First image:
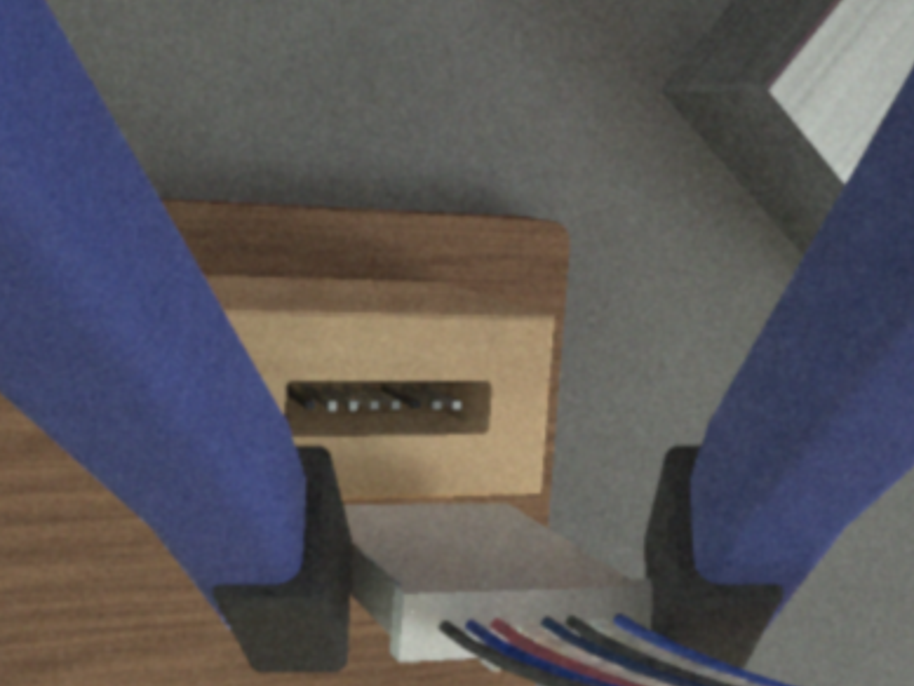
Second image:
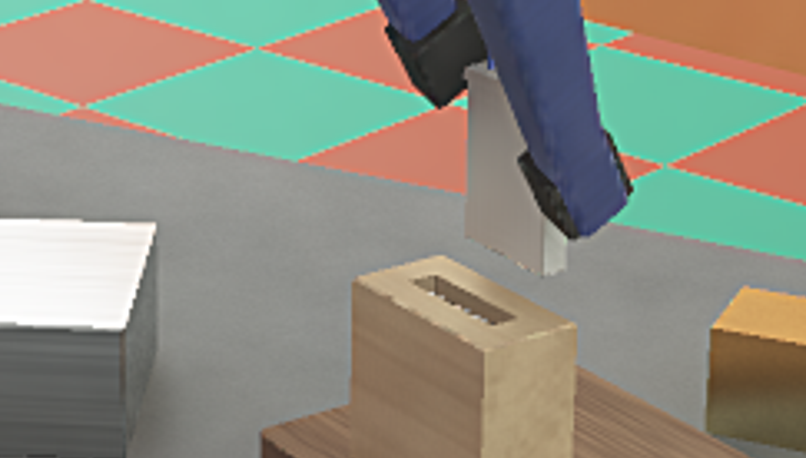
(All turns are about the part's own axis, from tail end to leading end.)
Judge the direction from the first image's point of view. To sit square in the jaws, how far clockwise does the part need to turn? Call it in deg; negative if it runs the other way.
-5.8
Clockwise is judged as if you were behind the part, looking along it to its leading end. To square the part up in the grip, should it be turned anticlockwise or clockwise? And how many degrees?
5.8 degrees anticlockwise
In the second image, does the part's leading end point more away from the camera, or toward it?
away
